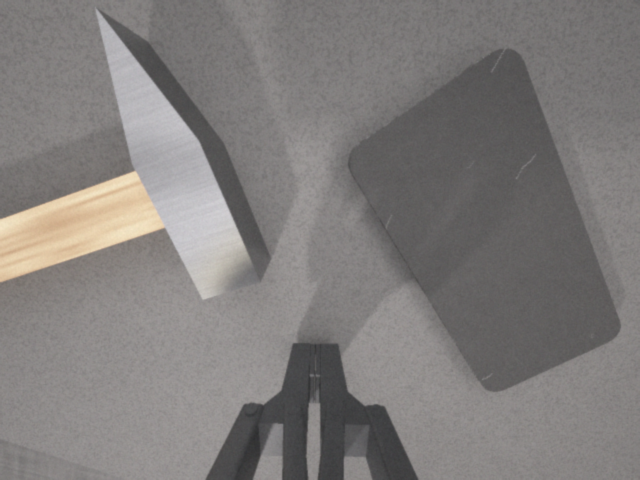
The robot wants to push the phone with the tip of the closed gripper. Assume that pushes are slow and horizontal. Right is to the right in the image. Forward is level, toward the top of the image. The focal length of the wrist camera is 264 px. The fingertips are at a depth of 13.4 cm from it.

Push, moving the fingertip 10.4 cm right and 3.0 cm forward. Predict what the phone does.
It slides, and turns counterclockwise by about 35° (seen from above).

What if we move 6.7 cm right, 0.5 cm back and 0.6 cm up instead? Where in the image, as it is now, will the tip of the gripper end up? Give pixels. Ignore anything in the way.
(451, 373)

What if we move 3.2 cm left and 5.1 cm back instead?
(258, 429)
